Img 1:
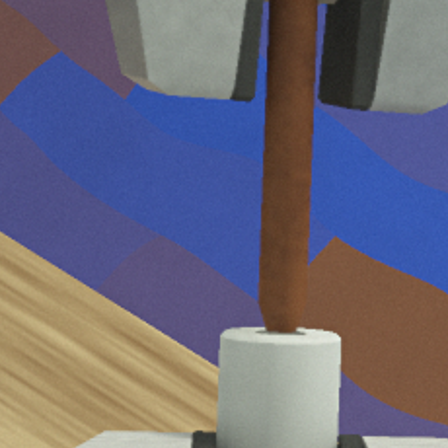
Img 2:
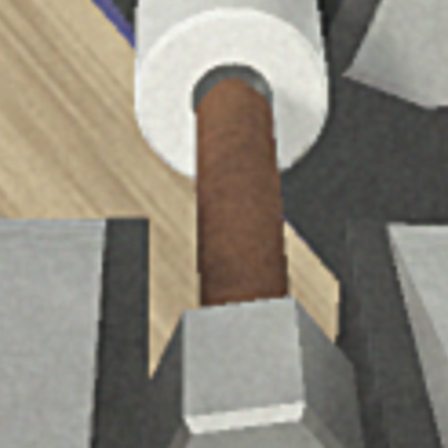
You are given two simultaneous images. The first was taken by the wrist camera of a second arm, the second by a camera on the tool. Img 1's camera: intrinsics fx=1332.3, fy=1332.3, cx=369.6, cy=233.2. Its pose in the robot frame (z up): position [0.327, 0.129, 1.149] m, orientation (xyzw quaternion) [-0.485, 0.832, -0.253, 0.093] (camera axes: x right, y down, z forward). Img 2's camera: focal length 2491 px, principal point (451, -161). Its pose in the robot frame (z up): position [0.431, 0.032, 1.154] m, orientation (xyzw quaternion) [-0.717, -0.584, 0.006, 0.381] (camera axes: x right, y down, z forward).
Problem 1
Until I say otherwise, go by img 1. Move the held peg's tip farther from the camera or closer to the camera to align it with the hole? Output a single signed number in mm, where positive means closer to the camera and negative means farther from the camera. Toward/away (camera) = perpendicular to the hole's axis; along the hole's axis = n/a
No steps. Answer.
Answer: -0.1

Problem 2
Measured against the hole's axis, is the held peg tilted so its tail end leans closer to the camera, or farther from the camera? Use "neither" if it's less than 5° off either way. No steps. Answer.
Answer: neither

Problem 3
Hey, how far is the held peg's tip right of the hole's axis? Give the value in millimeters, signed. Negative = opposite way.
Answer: 0.0

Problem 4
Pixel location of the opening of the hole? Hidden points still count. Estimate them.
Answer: (281, 332)

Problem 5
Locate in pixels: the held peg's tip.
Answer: (281, 331)

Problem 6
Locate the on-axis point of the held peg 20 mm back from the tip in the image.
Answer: (289, 114)

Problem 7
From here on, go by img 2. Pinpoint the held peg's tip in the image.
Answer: (232, 100)

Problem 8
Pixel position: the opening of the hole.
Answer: (232, 100)

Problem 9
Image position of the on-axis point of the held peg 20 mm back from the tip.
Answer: (242, 269)

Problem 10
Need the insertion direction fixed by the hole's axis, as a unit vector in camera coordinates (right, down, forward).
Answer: [-0.11, -0.32, 0.94]

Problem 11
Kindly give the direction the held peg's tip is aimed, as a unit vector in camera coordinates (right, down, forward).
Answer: [-0.11, -0.32, 0.94]

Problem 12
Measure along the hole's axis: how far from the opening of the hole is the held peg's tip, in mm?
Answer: 0.2 mm

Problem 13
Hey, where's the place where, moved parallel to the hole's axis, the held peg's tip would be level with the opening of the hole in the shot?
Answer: (232, 99)

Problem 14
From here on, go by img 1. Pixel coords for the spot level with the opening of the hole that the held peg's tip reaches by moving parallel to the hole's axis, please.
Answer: (281, 332)
